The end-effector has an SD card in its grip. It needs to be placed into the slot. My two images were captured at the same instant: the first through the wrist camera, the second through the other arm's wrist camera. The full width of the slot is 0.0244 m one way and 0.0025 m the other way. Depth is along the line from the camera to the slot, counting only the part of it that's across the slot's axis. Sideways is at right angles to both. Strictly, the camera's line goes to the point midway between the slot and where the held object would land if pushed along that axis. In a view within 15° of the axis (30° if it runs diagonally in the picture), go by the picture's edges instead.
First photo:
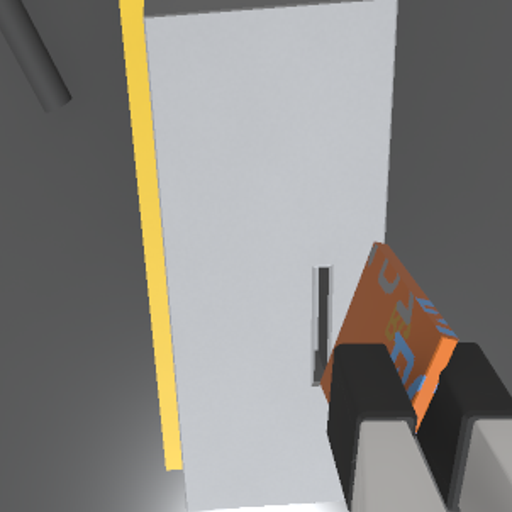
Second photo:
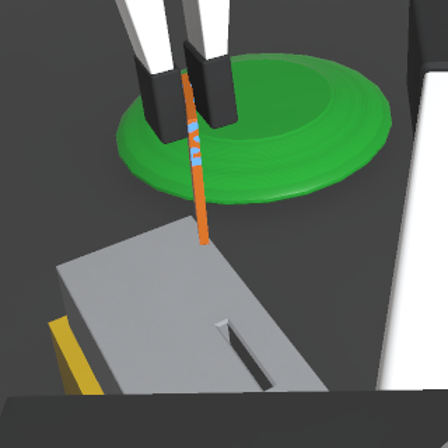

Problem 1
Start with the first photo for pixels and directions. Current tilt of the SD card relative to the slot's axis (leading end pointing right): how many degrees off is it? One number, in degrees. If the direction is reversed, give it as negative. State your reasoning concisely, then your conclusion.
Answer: Leading end at (352,316)
10 mm back along its center line: (368,345)
If it were straight, that would be at (364,348)
The difference has a component of 4.5 px right
At about 7.19 px/mm, that's 4.5 / 7.19 = 0.6 mm
Its back end leans asin(0.6 / 10) = 3° that way, so its leading end points left
Answer: -3
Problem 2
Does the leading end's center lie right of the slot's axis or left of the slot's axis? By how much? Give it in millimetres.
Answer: right, 5.4 mm
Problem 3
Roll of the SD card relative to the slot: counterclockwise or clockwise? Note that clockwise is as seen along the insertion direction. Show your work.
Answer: Across its leading end, its midline runs from (325,384) to (380,242)
Matched to the slot, that would run from (350,385) to (353,240)
So it's rolled about 19° clockwise
Answer: clockwise
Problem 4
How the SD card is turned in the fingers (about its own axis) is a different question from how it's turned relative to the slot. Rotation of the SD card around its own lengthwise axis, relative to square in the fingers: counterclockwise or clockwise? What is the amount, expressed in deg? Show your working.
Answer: Across its leading end, its midline runs from (325,384) to (380,242)
Square in the fingers, that would run from (345,385) to (359,240)
So it's rolled about 15° clockwise
Answer: clockwise, 15°
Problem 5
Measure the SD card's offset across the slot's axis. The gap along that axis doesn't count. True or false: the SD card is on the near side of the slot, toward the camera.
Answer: True
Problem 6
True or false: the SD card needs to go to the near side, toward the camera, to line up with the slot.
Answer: False
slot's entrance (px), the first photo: (321,328)
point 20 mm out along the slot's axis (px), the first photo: (339,383)
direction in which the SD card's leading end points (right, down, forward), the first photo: [-0.07, -0.50, 0.86]
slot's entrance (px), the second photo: (244,353)
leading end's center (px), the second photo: (200,216)
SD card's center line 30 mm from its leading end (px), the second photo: (189,103)
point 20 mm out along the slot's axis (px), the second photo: (236,289)
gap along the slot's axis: 29.3 mm
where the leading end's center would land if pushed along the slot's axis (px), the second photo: (213,309)
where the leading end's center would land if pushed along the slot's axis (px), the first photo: (323,239)
